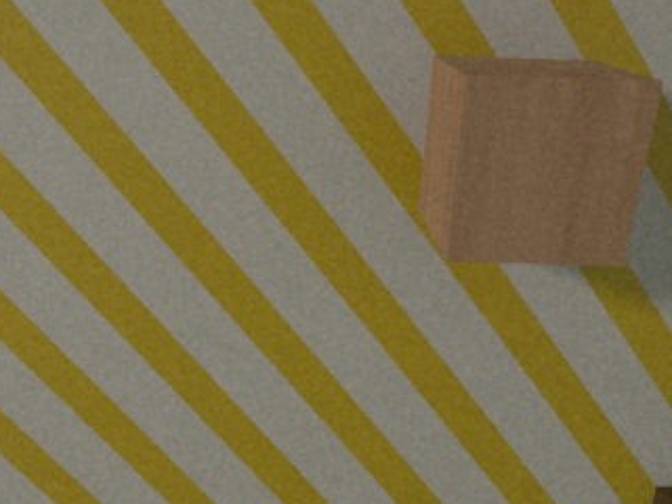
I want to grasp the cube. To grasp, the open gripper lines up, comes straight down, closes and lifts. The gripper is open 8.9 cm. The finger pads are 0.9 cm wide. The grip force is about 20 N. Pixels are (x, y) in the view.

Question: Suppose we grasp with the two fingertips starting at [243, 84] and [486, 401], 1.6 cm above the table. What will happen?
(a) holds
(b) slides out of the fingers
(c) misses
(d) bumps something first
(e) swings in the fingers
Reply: c
